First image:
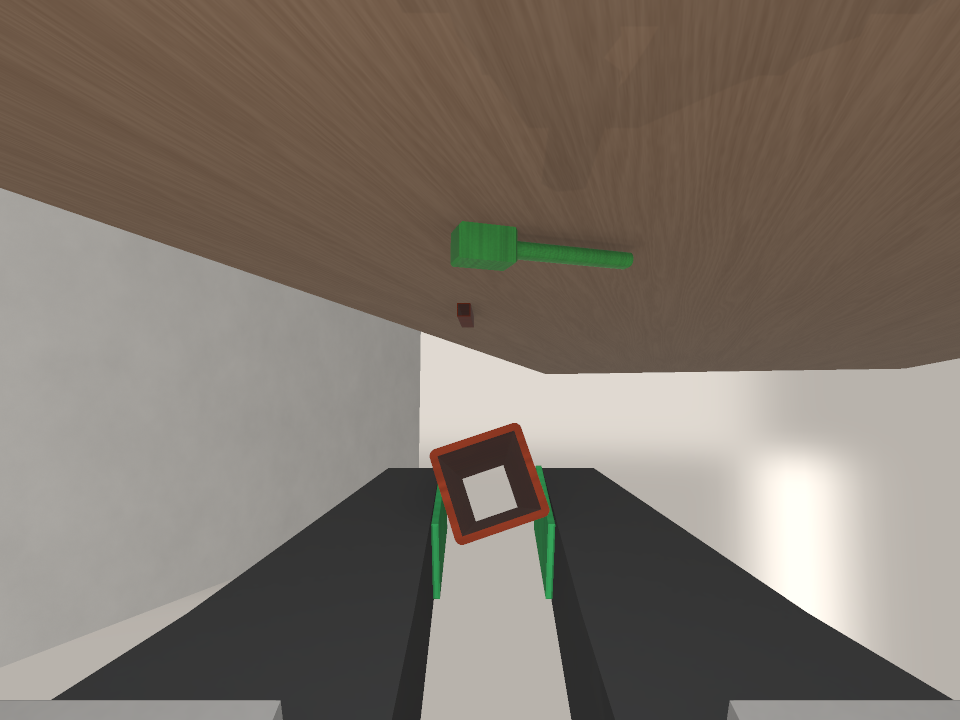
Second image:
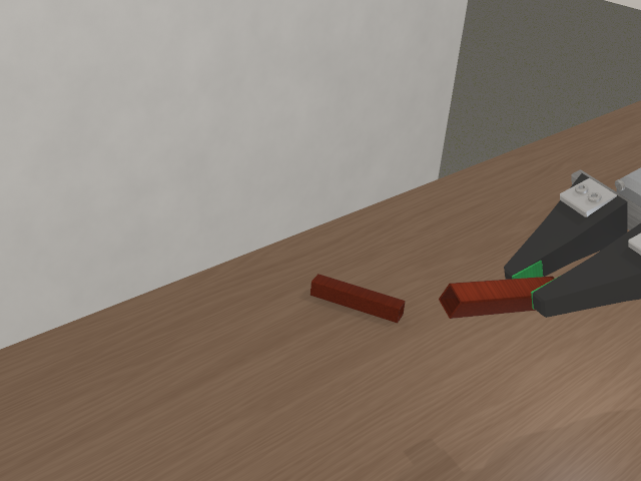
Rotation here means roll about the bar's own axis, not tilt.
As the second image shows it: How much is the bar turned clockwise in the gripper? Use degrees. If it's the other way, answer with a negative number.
+18
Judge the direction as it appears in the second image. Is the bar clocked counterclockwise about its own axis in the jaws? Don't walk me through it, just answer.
No
